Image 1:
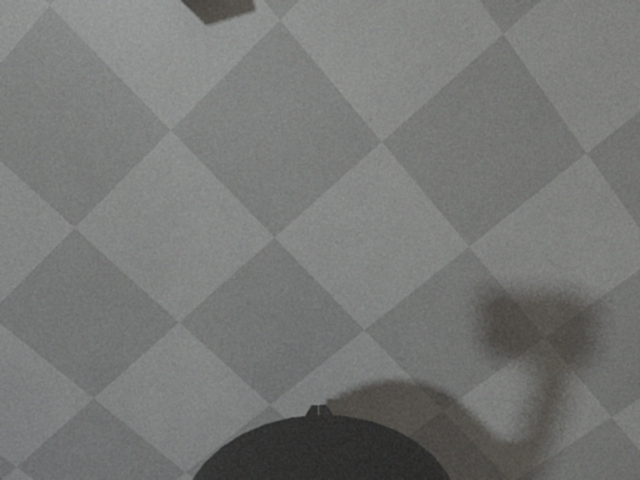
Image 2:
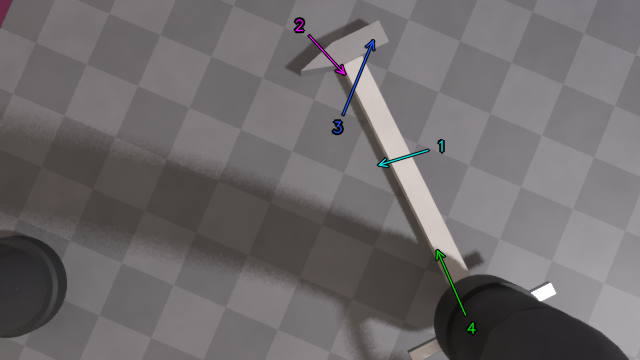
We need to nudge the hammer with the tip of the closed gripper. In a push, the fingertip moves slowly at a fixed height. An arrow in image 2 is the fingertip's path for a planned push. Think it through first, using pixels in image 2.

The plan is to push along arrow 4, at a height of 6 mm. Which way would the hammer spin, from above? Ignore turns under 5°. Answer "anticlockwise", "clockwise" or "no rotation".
Center of mass: (358, 68)
Path: (465, 315) to (437, 250)
The line of the push goes through the center of mass.
That leaves almost no lever to turn it.
Answer: no rotation
